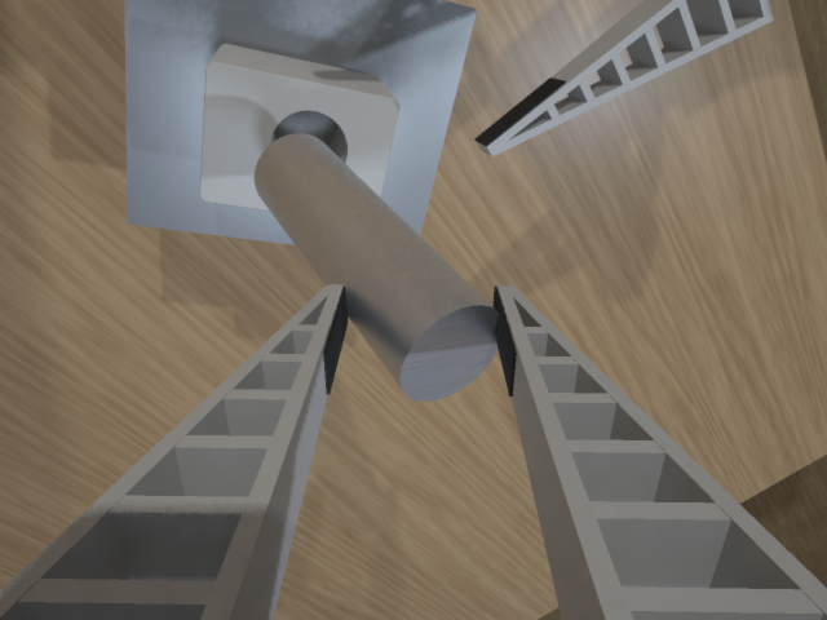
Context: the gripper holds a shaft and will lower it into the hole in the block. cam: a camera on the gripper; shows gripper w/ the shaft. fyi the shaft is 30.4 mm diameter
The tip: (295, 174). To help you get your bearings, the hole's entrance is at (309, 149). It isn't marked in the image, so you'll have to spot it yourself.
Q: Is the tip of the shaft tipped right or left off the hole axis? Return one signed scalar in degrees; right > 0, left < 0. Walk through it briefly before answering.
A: Tip at (295, 174)
50 mm back along its center line: (357, 245)
If it were straight, that would be at (299, 229)
The difference has a component of 56.7 px right
At about 3.42 px/mm, that's 56.7 / 3.42 = 16.6 mm
Its rear end leans asin(16.6 / 50) = 19° that way, so its tip points left
So: -19
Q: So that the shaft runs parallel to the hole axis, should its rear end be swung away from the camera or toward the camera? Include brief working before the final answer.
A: Tip at (295, 174)
50 mm back along its center line: (357, 245)
If it were straight, that would be at (299, 229)
The difference has a component of 25.8 px away from the camera
At about 3.12 px/mm, that's 25.8 / 3.12 = 8.3 mm
Its rear end leans asin(8.3 / 50) = 10° that way, so its tip points toward the camera
So: toward
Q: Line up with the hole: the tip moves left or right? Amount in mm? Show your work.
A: Tip at (295, 174), hole at (309, 149)
Gap along the axis ≈ 32.4 mm
Pushed straight in, it lands at (293, 148)
Its miss has a component of 15.7 px left
Scale that way ≈ 2.49 px/mm
Offset = 15.7 / 2.49 = 6.3 mm
So: 6.3 mm right
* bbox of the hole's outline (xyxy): [270, 110, 347, 186]
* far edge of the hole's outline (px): (313, 186)
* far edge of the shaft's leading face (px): (297, 211)
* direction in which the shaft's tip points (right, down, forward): [-0.51, -0.58, 0.64]
